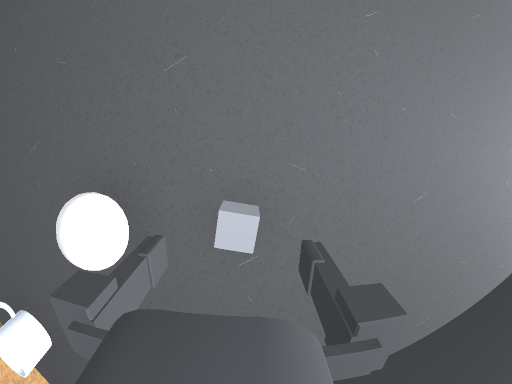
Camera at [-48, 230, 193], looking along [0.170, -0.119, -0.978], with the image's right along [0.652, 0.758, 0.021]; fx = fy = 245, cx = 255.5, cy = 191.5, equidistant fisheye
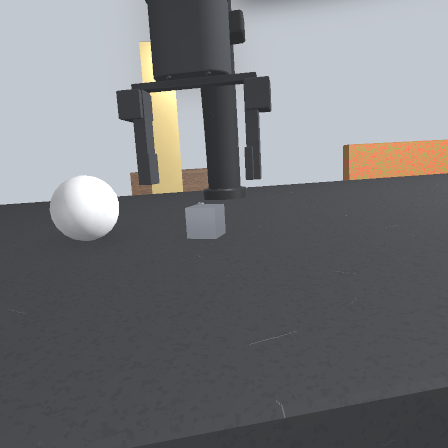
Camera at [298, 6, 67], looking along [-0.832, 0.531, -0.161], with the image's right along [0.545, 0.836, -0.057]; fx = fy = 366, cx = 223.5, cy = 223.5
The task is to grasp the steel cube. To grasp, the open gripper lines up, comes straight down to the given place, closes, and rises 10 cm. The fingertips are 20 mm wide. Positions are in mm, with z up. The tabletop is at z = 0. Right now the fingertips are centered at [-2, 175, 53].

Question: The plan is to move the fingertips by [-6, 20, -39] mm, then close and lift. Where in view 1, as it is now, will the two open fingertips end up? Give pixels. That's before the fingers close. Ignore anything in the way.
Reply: [193, 210] and [305, 213]

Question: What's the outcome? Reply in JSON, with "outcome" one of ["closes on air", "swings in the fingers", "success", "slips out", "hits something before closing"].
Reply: {"outcome": "success"}

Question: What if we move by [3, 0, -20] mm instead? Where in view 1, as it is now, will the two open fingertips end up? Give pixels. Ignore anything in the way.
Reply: [177, 242] and [297, 246]

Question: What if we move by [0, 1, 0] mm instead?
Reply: [167, 250] and [301, 254]

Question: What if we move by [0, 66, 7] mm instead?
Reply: [240, 189] and [382, 193]
